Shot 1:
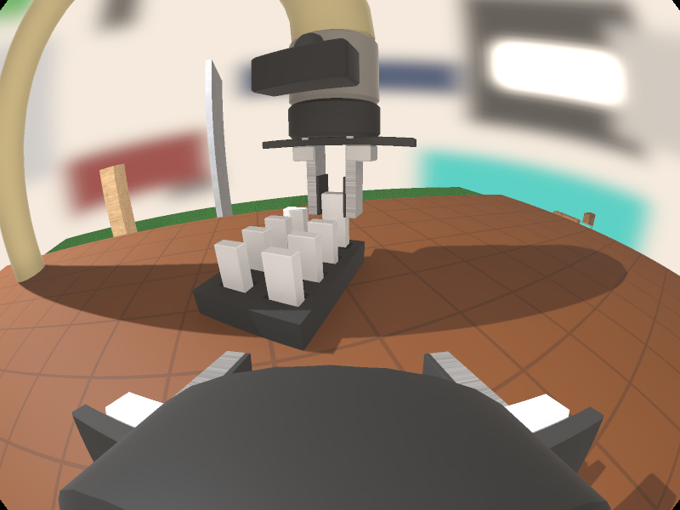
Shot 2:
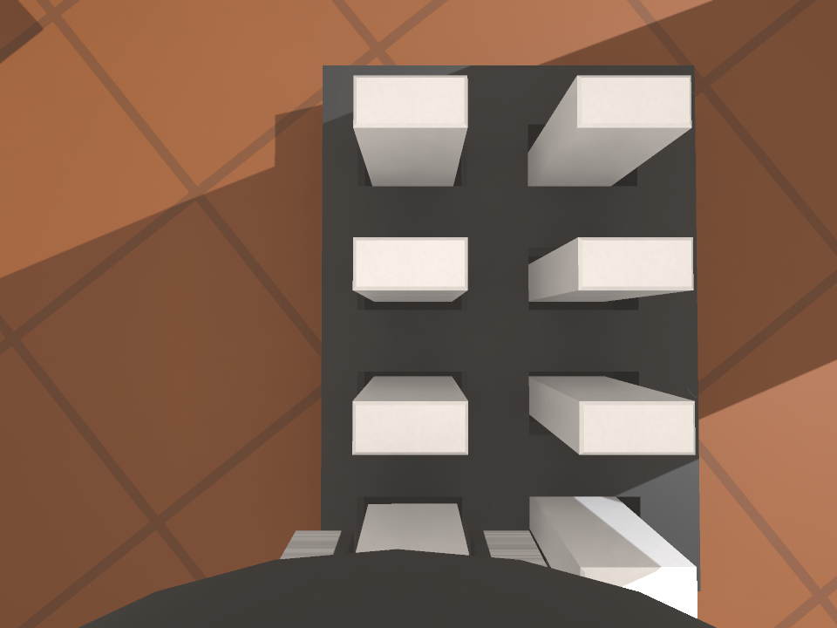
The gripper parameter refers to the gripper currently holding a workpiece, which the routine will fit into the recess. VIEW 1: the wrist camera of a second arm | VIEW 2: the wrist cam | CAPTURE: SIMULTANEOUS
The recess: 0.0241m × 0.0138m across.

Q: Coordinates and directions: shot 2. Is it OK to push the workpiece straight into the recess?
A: Yes. It's lined up and straight, so guide it straight in.
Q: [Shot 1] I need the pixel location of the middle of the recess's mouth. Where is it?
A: [337, 244]
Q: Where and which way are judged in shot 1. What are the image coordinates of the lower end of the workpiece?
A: [336, 244]
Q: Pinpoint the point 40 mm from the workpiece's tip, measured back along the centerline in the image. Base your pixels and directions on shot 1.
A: [335, 196]
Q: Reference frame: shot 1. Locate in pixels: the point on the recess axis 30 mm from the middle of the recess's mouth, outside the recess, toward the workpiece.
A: [336, 209]
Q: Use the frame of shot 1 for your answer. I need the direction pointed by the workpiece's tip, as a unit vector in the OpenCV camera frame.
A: [0.02, 0.91, 0.42]
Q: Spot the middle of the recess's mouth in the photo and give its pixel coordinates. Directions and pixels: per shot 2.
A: [412, 528]
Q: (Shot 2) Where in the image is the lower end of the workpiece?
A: [412, 523]
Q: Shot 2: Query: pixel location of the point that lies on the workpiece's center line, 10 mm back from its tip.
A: [412, 542]
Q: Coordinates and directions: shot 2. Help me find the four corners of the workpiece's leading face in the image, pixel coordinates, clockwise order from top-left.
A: [371, 505], [454, 505], [454, 541], [371, 541]
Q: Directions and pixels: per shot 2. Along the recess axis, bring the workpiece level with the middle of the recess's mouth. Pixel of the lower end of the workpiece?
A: [412, 523]
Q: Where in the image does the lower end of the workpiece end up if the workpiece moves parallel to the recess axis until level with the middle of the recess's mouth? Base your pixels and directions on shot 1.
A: [336, 244]
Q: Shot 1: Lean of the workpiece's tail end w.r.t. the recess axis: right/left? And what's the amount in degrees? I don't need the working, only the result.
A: 0°
